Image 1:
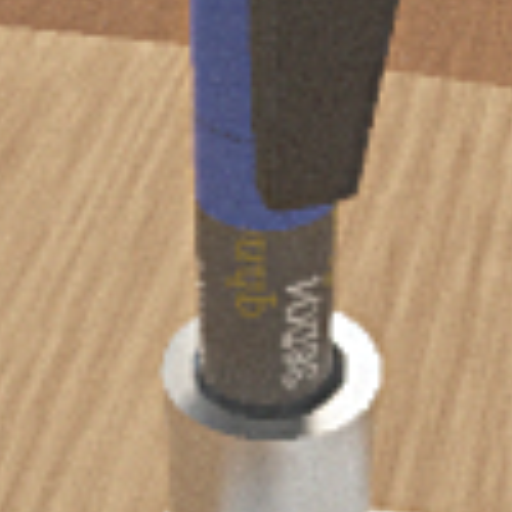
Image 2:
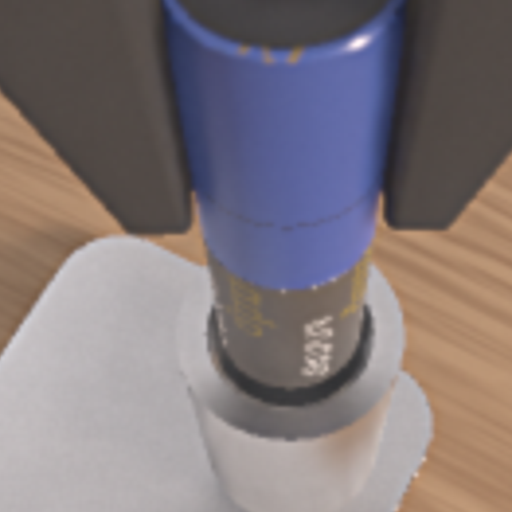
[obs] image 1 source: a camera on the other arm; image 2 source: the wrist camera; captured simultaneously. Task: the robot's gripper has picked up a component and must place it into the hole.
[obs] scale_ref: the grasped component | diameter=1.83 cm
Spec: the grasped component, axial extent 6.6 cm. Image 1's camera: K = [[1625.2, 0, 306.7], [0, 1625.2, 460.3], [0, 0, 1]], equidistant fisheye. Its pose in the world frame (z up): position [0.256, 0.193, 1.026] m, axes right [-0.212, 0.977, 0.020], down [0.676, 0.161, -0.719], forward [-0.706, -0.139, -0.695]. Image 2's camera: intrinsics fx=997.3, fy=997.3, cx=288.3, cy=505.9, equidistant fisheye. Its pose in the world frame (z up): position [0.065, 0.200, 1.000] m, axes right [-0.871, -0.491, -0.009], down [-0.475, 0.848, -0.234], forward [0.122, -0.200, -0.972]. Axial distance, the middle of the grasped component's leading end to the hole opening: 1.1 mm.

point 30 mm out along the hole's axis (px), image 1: (272, 186)
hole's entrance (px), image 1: (270, 366)
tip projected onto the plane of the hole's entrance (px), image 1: (265, 367)
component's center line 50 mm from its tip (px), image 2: (285, 86)
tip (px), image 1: (265, 361)
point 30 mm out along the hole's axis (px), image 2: (288, 216)
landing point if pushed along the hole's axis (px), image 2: (290, 326)
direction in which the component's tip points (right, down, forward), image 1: [-0.02, 0.72, 0.69]
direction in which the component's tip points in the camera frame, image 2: [0.01, 0.23, 0.97]
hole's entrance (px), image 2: (290, 331)
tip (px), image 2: (290, 323)
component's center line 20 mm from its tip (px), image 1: (266, 243)
